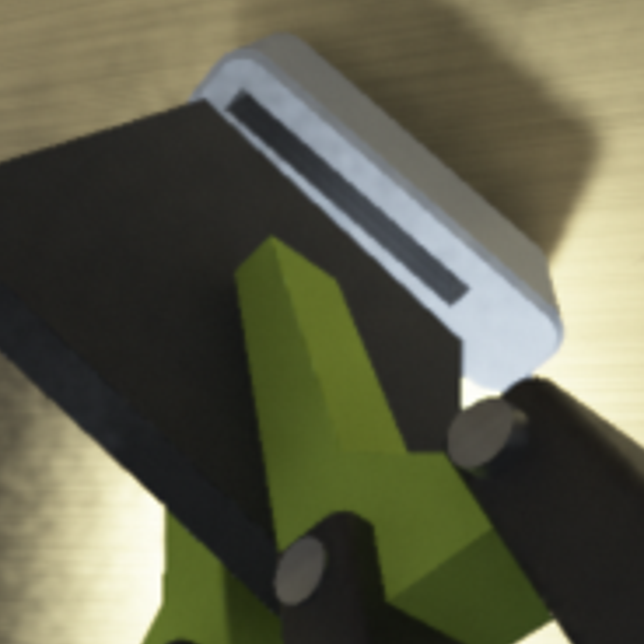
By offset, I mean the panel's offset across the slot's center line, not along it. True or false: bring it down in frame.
True

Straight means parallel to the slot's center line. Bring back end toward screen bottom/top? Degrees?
Toward screen bottom, 3°

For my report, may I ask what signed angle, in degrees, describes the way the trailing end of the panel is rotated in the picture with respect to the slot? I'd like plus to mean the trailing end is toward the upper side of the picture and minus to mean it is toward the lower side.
+3°
